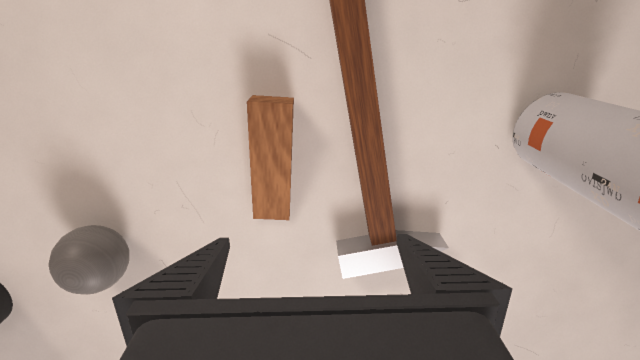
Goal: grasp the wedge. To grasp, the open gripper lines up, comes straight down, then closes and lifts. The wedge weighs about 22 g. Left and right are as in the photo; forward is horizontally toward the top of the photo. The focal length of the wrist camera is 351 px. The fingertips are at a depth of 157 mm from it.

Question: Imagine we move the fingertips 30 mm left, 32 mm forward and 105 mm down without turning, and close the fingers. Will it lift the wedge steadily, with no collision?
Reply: Yes.

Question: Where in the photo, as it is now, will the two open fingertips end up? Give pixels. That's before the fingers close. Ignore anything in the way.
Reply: (212, 117) and (322, 116)

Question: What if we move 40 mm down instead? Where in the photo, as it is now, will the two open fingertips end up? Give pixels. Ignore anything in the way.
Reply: (244, 202) and (380, 199)

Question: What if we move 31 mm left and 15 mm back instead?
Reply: (166, 270) and (328, 267)
